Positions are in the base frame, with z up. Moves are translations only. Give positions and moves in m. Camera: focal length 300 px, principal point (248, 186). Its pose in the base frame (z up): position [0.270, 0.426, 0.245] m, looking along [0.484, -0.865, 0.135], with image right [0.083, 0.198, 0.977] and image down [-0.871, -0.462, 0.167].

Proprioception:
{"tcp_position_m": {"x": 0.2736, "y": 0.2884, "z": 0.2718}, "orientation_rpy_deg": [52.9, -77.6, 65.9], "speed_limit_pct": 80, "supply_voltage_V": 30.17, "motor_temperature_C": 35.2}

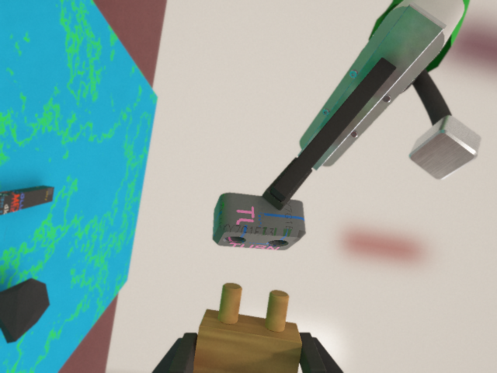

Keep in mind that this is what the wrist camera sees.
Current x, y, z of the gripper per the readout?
{"x": 0.2736, "y": 0.2884, "z": 0.2718}

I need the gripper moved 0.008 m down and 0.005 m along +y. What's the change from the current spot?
{"x": 0.0000, "y": 0.0050, "z": -0.0080}
